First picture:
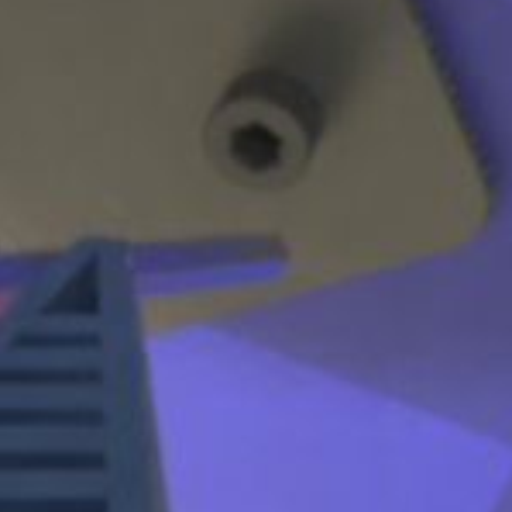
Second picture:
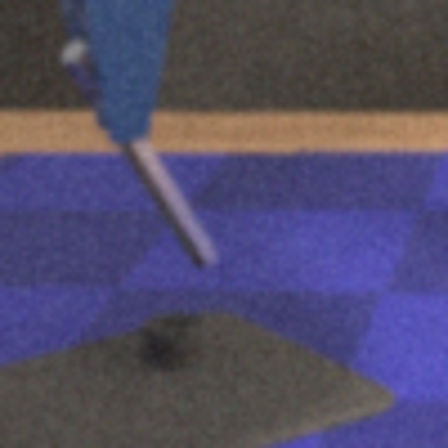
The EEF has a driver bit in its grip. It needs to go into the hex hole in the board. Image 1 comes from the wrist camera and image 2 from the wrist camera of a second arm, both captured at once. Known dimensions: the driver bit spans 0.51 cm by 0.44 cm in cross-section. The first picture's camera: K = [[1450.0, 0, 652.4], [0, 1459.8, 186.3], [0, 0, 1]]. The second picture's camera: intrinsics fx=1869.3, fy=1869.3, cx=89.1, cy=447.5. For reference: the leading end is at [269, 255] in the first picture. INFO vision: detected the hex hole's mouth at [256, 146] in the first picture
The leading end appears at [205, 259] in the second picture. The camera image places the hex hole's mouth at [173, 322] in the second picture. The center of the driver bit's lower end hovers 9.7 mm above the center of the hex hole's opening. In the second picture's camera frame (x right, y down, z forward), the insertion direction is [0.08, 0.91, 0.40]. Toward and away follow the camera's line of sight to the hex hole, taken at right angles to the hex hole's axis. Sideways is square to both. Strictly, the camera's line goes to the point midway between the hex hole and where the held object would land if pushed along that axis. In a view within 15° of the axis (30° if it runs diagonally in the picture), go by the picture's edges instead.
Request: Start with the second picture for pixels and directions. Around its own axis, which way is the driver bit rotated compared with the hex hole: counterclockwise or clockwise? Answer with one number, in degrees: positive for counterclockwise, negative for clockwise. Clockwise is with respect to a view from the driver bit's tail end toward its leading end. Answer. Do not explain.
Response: -18
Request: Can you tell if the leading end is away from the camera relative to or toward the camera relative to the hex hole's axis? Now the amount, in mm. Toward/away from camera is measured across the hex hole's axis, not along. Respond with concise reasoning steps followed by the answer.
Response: The second picture: leading end at [205, 259], hex hole at [173, 322]
The first picture: leading end at [269, 255], hex hole at [256, 146]
Let g be the gap along the axis, d the offset away from the second picture's camera, and s the offset to the right in the second picture
s ≈ 6.5 mm
In the second picture it looks 10.6 mm out along the axis: 0.94 g + 0.34 d = 10.6
In the first picture it looks 6.1 mm across the axis (right is positive): 0.94 d + 0.33 s = 6.1
Solving: g = 9.8 mm, d = 4.2 mm
Final answer: 4.2 mm away
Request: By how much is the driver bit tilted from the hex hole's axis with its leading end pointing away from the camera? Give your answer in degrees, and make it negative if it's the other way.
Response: 23
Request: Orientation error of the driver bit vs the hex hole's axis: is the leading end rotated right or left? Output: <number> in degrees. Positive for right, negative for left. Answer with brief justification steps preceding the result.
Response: Leading end at [205, 259]
30 mm back along its center line: [129, 138]
If it were straight, that would be at [195, 91]
The difference has a component of 68.7 px left
At about 5.96 px/mm, that's 68.7 / 5.96 = 11.5 mm
Its tail end leans asin(11.5 / 30) = 23° that way, so its leading end points right
Final answer: 23
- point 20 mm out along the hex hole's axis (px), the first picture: [204, 245]
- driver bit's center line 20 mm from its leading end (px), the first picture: [149, 267]
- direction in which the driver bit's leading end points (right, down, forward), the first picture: [0.27, -0.01, 0.96]
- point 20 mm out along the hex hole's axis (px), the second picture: [165, 213]
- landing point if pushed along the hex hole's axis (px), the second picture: [209, 311]
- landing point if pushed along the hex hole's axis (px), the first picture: [291, 207]
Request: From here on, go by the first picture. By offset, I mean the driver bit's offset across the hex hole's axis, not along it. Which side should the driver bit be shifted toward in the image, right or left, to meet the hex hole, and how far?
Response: Left, 5.9 mm
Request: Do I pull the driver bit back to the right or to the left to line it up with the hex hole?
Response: left
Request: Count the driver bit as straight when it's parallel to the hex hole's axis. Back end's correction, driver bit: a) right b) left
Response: a
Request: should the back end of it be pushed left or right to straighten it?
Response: right
